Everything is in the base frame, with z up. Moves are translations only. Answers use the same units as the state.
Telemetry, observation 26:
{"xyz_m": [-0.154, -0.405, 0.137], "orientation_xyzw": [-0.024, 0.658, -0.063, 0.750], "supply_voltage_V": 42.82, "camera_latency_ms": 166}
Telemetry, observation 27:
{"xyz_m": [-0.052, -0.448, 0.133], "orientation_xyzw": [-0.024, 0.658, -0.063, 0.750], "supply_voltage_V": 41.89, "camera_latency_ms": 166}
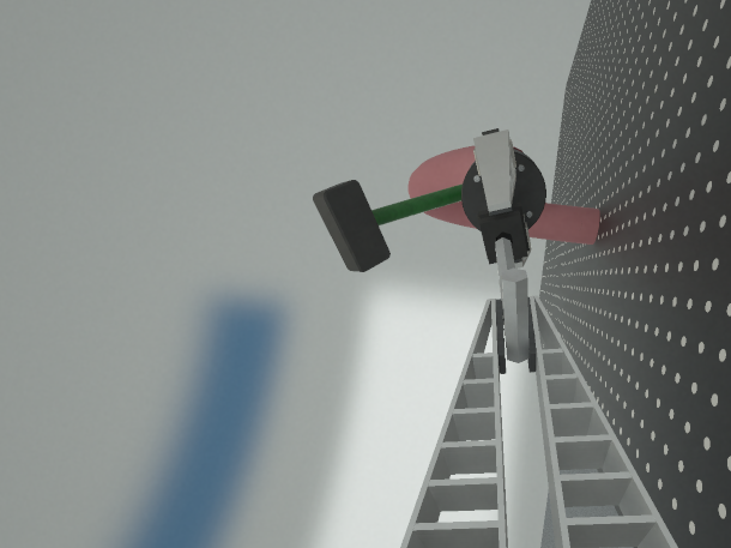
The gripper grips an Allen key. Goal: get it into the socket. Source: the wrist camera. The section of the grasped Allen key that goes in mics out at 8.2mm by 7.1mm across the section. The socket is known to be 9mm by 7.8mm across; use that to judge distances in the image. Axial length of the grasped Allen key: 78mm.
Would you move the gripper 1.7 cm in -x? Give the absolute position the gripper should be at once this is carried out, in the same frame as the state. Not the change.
[-0.069, -0.448, 0.133]
